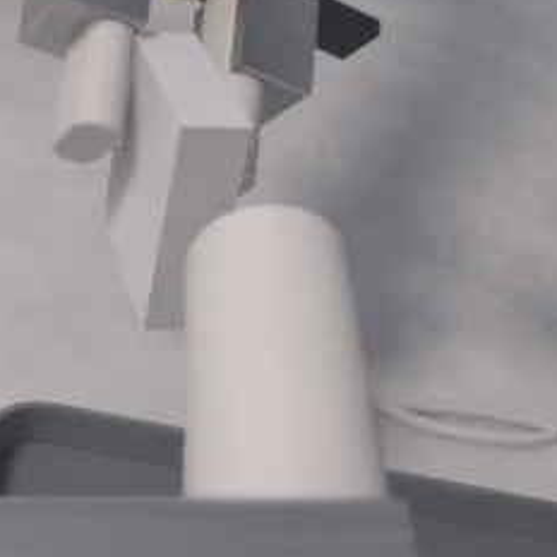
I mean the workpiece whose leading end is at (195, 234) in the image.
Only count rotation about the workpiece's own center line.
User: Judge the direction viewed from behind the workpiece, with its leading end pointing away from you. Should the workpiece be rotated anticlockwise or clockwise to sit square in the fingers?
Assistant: Anticlockwise
